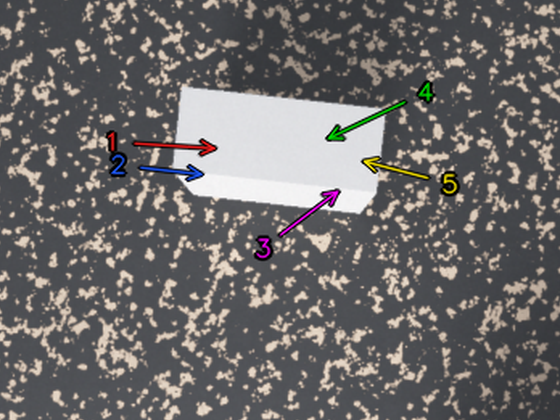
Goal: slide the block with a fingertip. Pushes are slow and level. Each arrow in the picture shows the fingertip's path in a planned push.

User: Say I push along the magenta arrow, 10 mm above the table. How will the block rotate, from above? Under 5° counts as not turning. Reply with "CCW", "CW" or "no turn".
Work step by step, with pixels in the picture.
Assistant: The push goes from [280, 235] to [337, 191].
In the picture, it goes mostly right.
The center of mass is at [279, 156]. Projected to the push's height, it's at [280, 163].
The push's line passes below the center of mass.
Pushing right, below the center of mass, turns it counterclockwise.
Answer: CCW
